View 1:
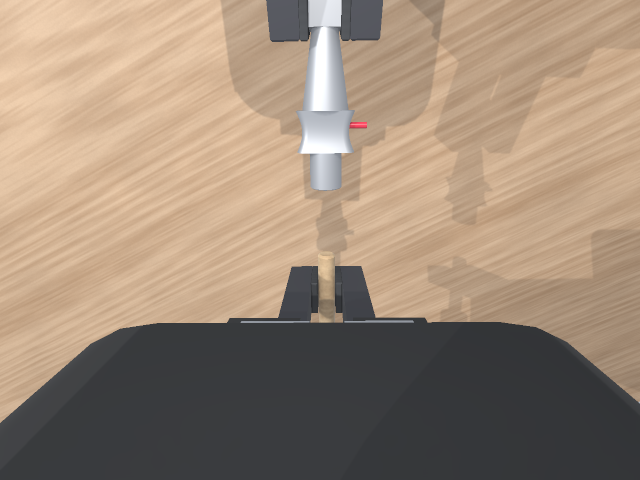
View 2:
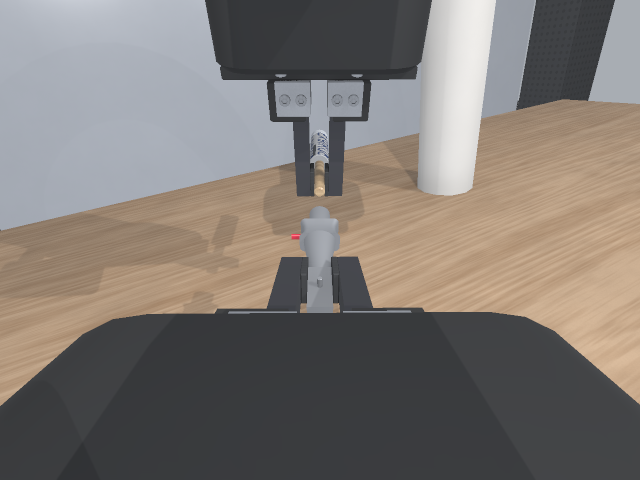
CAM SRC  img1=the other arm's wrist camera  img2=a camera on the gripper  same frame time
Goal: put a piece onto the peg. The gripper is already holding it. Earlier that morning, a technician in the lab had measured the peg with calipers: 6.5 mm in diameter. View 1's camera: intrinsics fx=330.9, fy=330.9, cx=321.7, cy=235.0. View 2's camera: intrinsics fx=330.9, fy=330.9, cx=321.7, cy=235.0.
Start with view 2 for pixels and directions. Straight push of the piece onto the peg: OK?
Yes. It's lined up and straight, so push it straight on.
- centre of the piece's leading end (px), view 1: (325, 187)
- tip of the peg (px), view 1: (326, 253)
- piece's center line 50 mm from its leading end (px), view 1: (324, 17)
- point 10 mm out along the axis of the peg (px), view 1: (326, 228)
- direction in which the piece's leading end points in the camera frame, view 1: [0.01, 0.93, 0.37]
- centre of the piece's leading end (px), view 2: (319, 214)
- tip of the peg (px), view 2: (319, 192)
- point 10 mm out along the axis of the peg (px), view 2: (319, 200)
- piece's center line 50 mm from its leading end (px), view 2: (319, 278)
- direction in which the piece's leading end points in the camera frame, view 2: [-0.01, -0.56, 0.83]
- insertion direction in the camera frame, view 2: [-0.01, -0.56, 0.83]
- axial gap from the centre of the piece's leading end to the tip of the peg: 25 mm
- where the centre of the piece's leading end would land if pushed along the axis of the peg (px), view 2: (319, 192)
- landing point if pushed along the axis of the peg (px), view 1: (326, 253)
